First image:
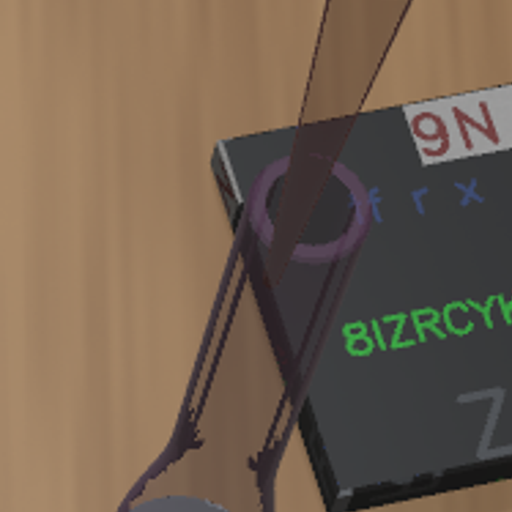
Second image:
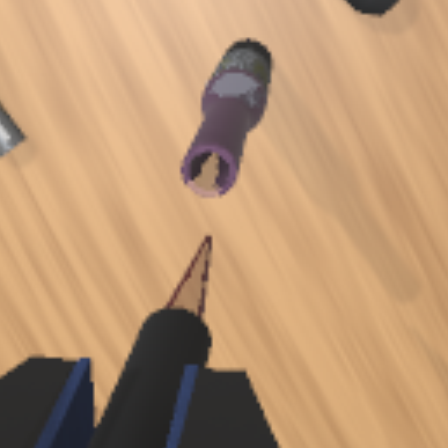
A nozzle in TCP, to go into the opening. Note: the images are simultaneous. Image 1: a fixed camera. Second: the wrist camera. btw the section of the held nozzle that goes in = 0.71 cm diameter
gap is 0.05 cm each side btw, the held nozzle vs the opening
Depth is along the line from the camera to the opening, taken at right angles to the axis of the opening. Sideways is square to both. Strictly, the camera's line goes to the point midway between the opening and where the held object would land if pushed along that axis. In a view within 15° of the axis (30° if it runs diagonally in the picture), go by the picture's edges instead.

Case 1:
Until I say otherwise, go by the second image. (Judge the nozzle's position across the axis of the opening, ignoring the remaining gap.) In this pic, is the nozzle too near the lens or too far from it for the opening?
Too far
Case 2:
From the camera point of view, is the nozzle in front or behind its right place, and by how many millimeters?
Behind, 11.7 mm
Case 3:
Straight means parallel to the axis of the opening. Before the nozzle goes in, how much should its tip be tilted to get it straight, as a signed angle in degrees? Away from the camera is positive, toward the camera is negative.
-2.0°
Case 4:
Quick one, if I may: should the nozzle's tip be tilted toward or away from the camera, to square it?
Toward
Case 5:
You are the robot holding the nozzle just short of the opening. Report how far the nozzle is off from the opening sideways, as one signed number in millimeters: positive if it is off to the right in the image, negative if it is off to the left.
+3.9 mm
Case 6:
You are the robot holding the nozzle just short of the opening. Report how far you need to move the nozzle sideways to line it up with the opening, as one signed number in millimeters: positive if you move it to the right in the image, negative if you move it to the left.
-3.9 mm
